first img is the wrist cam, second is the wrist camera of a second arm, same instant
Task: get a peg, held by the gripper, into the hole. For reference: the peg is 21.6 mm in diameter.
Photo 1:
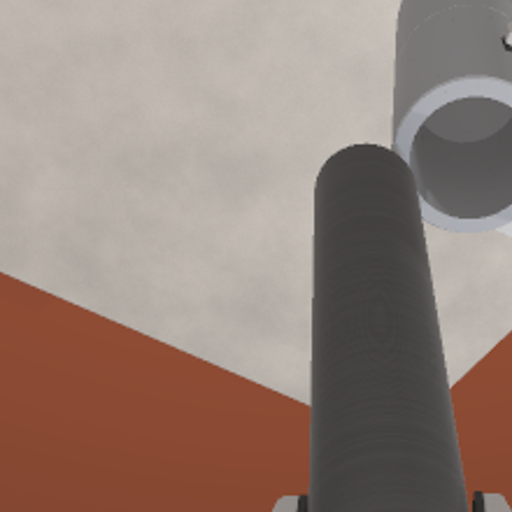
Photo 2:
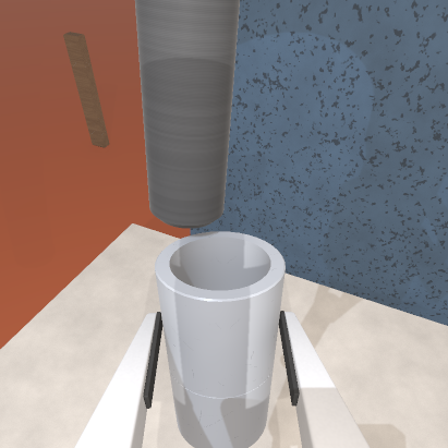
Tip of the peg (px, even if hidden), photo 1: (365, 190)
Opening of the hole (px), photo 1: (472, 161)
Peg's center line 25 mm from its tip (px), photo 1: (370, 253)
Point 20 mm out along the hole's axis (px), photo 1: (476, 214)
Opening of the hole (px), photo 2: (220, 261)
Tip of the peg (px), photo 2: (187, 213)
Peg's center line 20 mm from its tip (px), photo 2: (187, 142)
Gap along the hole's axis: 3.9 mm
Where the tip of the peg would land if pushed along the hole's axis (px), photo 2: (187, 225)
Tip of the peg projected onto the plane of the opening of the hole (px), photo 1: (366, 181)

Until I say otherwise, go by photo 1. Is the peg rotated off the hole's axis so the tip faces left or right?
Left

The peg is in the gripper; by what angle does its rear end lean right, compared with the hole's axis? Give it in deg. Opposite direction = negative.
+4

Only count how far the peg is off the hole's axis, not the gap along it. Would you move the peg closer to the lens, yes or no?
Yes

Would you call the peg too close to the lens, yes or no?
No

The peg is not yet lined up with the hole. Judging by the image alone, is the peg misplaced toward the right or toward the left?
Toward the left

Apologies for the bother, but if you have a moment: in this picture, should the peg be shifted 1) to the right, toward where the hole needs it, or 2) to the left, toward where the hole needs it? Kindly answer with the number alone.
1

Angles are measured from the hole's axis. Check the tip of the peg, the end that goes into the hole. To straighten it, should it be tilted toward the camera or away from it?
Toward the camera

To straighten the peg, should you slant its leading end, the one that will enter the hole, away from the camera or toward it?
toward
